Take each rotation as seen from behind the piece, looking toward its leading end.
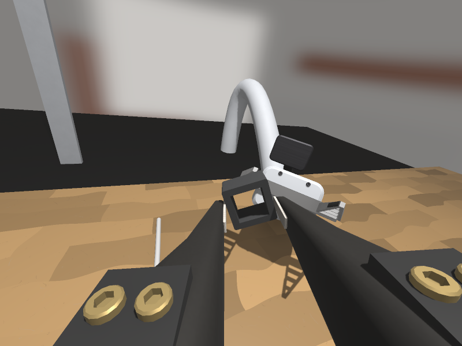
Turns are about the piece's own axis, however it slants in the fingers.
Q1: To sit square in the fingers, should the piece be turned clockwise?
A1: Yes
